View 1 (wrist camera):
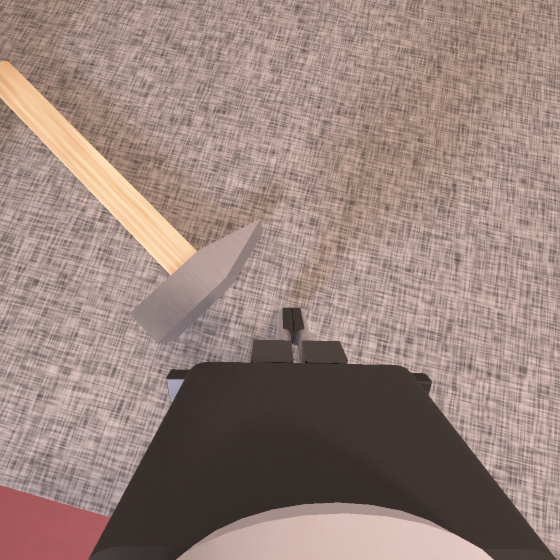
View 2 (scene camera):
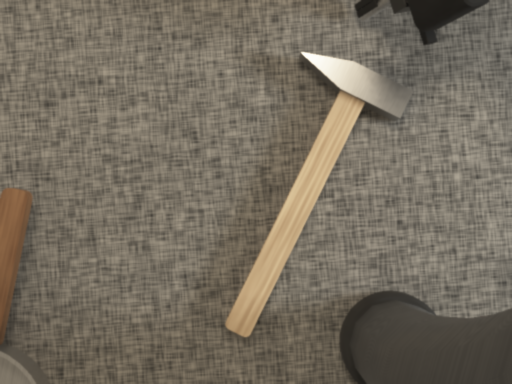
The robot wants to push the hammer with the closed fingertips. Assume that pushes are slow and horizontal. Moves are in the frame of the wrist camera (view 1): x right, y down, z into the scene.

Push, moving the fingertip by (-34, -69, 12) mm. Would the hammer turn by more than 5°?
Yes.
